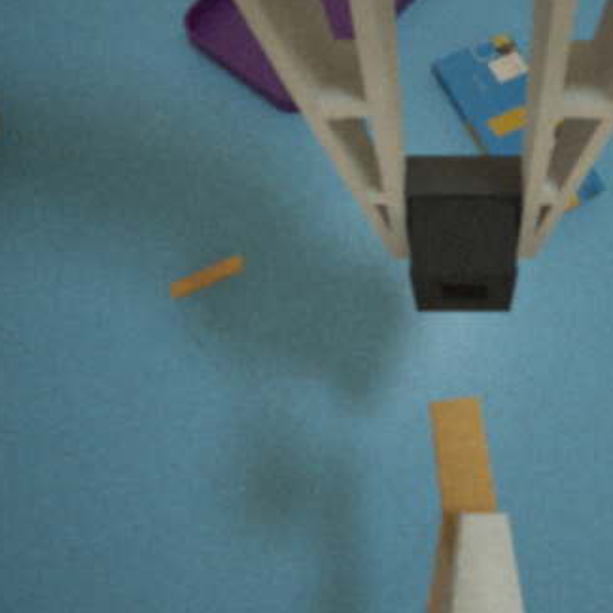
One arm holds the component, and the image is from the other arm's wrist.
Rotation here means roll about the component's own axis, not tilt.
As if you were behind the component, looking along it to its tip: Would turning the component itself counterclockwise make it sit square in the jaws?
No

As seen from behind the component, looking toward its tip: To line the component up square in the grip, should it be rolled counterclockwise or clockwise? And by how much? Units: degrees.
Clockwise, 10°
